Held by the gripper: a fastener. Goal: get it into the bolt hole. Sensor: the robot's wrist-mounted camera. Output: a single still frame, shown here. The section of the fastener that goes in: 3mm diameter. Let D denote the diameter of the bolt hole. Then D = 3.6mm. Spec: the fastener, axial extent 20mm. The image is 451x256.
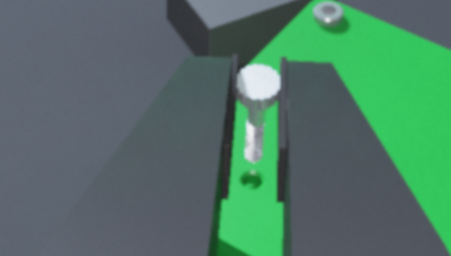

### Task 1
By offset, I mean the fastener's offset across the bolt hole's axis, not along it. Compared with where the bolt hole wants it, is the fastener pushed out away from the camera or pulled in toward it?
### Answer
Pulled in
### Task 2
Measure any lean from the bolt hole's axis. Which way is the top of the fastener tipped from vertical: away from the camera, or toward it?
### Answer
toward
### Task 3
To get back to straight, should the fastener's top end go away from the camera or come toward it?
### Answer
Away
